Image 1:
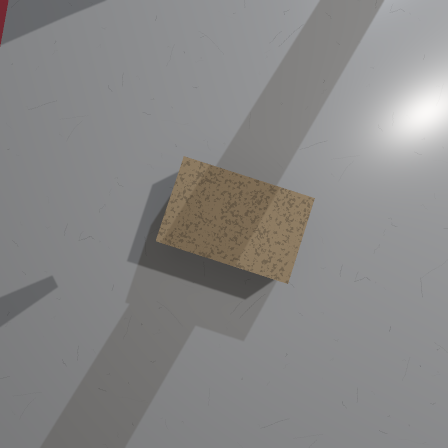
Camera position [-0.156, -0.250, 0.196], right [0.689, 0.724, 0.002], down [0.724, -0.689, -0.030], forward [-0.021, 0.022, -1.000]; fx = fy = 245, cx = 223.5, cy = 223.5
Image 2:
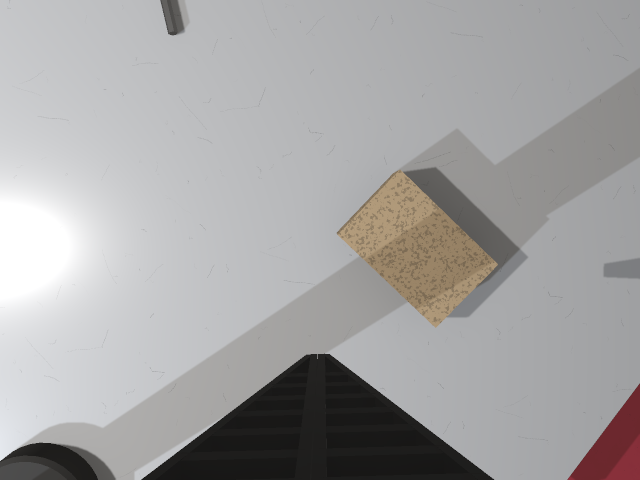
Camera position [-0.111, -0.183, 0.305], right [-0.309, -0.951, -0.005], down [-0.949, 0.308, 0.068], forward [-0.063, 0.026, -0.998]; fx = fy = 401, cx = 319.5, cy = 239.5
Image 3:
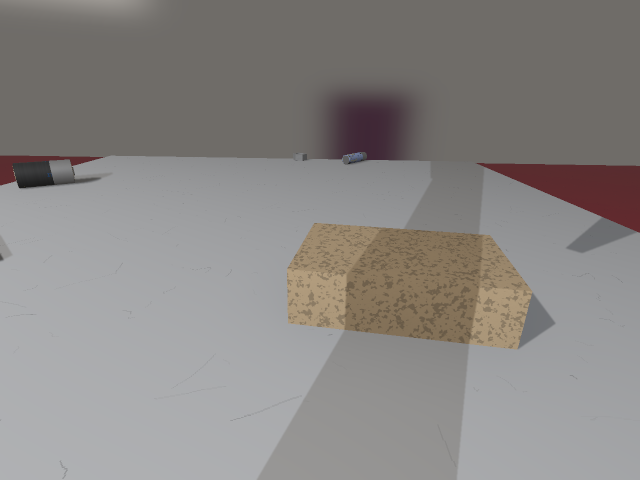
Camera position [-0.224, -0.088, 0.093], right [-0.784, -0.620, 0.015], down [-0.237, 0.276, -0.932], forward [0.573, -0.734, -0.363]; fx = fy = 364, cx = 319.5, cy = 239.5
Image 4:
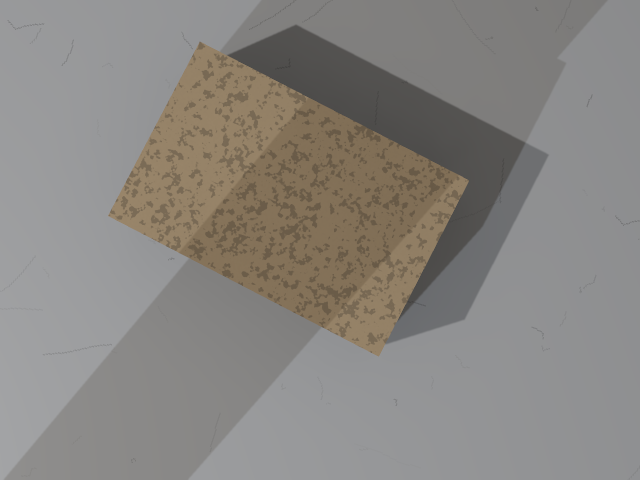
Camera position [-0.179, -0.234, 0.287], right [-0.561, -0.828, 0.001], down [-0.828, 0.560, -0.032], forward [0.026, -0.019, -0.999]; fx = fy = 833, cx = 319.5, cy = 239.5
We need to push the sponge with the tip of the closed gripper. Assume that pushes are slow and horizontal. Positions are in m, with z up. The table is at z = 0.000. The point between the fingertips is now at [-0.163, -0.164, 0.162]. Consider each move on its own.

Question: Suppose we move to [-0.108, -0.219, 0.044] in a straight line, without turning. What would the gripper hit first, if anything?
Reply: Nothing

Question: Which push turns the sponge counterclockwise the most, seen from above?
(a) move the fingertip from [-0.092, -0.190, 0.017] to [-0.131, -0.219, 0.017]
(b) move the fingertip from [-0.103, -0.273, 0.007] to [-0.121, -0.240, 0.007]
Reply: (b)

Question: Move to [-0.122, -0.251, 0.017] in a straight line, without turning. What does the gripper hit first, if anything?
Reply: The sponge
